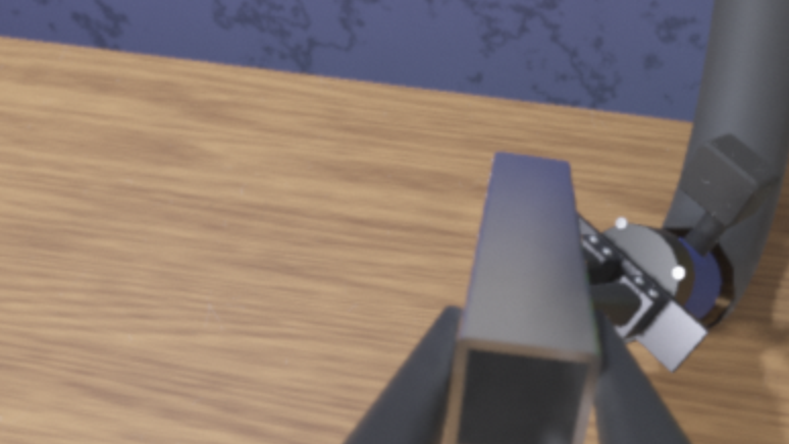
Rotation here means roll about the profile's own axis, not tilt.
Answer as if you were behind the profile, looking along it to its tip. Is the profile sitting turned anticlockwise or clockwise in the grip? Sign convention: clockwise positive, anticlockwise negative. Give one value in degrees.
+6
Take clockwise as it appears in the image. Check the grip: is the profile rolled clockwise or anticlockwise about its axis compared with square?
clockwise
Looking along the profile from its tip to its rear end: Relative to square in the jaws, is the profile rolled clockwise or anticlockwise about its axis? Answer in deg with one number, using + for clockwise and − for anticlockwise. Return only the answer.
-6
